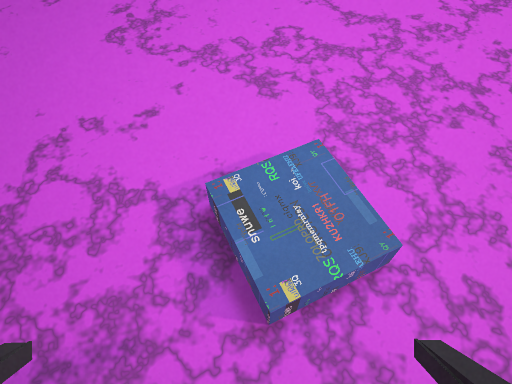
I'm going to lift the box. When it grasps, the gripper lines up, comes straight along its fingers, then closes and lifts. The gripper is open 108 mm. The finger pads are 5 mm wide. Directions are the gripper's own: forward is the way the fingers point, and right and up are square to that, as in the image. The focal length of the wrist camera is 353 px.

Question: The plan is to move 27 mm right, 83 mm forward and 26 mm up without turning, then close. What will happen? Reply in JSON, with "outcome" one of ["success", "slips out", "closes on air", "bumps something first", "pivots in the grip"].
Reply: {"outcome": "success"}

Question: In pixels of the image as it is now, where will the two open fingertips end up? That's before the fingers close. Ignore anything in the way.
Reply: [185, 225] and [394, 223]

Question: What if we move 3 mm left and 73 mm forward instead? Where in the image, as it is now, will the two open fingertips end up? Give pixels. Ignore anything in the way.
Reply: [120, 280] and [341, 278]
